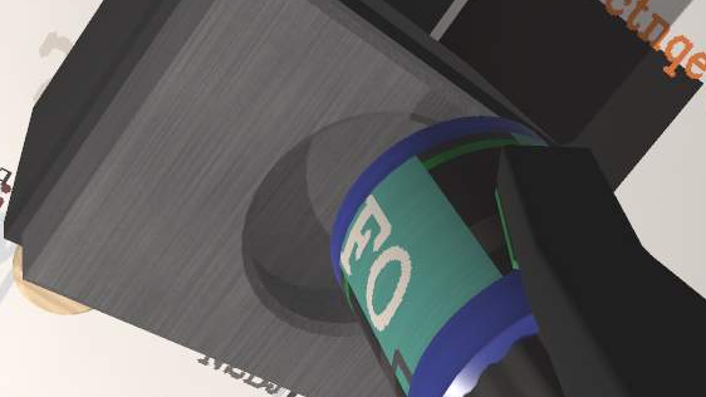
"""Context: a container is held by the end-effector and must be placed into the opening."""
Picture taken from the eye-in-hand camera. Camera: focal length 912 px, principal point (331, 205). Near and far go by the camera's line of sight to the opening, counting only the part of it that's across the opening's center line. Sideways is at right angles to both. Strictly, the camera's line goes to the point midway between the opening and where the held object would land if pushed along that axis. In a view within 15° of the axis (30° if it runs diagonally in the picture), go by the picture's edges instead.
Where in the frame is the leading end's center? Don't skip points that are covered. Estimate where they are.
(443, 217)
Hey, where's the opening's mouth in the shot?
(369, 231)
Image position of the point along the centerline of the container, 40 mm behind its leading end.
(546, 366)
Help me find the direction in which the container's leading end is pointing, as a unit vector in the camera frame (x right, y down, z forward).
[-0.31, -0.57, 0.76]
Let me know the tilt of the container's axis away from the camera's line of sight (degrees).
45.1°
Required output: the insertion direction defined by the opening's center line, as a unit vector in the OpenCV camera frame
[-0.29, -0.48, 0.83]
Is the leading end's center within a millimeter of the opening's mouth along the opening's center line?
No
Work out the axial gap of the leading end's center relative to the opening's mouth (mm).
9 mm
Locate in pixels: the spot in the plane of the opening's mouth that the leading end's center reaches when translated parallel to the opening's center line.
(425, 194)
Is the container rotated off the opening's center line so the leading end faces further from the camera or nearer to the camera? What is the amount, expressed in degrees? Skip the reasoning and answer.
Nearer, 6.3°
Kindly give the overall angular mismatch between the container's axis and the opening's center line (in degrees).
6.6°
